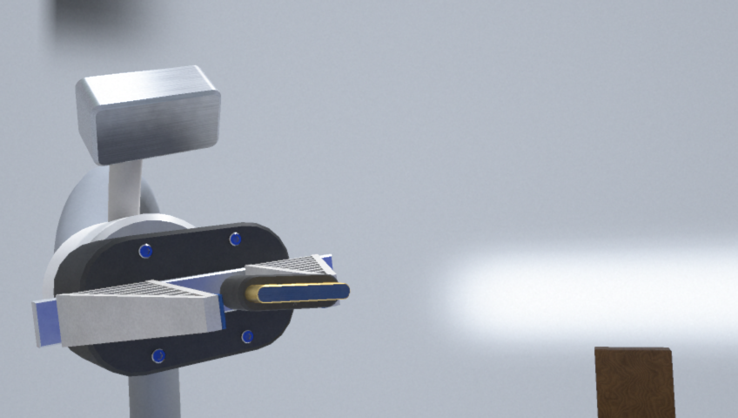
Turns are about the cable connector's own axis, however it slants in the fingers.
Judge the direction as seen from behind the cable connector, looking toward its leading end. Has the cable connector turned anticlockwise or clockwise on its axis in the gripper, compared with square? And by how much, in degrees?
7 deg anticlockwise

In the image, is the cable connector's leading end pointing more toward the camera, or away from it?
Toward

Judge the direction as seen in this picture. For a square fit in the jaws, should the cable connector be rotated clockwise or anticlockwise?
Anticlockwise

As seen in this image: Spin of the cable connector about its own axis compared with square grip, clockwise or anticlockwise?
Clockwise
